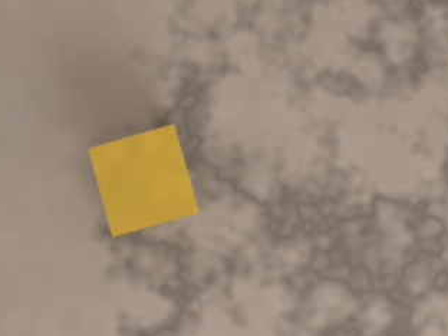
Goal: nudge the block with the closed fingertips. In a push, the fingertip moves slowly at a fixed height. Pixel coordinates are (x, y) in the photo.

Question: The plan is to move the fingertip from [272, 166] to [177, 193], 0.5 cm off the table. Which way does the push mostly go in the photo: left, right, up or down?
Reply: left

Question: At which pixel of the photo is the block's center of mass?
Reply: [144, 180]

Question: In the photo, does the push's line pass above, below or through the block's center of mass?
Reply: Below it

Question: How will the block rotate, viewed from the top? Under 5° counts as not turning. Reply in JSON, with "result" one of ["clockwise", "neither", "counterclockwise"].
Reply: {"result": "clockwise"}
